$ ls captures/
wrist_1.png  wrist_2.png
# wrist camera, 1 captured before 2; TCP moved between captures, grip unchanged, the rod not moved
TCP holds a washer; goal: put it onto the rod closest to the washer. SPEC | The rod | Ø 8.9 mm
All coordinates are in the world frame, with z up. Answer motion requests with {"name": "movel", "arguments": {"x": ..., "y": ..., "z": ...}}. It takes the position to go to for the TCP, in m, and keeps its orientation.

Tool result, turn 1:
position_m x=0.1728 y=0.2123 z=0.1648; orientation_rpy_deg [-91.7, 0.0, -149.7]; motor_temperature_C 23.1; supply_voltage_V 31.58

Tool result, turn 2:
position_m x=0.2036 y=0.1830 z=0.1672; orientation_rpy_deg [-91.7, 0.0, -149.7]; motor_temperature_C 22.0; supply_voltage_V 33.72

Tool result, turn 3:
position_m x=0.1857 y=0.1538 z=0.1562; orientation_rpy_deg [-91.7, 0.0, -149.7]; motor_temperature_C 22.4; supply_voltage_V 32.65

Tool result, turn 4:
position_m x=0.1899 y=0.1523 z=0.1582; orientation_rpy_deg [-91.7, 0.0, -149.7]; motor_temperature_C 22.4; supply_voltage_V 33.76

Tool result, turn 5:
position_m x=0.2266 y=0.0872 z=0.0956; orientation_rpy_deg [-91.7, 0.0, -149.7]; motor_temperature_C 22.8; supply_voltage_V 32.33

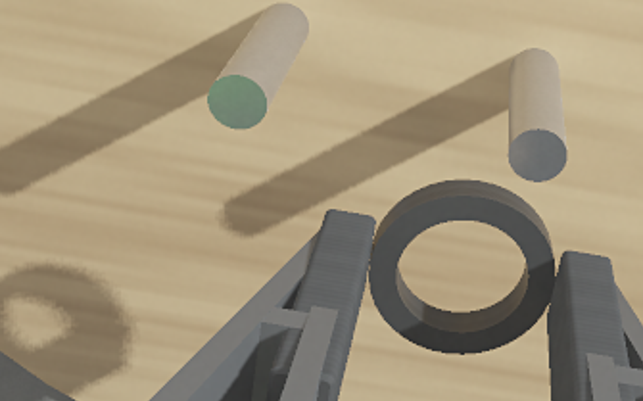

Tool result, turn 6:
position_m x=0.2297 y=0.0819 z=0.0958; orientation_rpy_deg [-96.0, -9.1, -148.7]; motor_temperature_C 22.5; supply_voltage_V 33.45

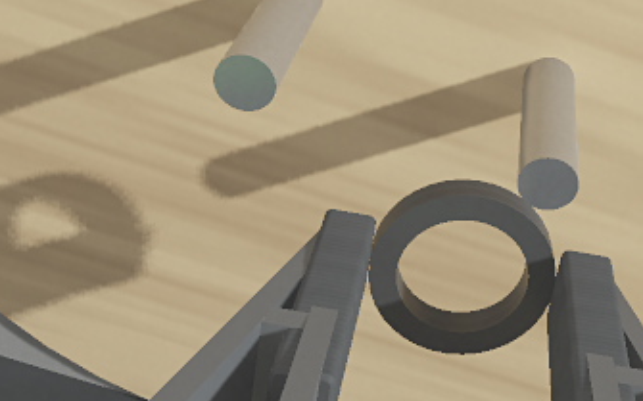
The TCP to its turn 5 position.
{"name": "movel", "arguments": {"x": 0.2266, "y": 0.0872, "z": 0.0956}}

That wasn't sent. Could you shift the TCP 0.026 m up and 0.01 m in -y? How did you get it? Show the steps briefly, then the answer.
Now at x=0.2297 y=0.0819 z=0.0958
Move by x=0.0000 y=-0.0100 z=0.0260
x: 0.2297 + 0.0000 = 0.2297
y: 0.0819 - 0.0100 = 0.0719
z: 0.0958 + 0.0260 = 0.1218
Final answer: {"name": "movel", "arguments": {"x": 0.2297, "y": 0.0719, "z": 0.1218}}
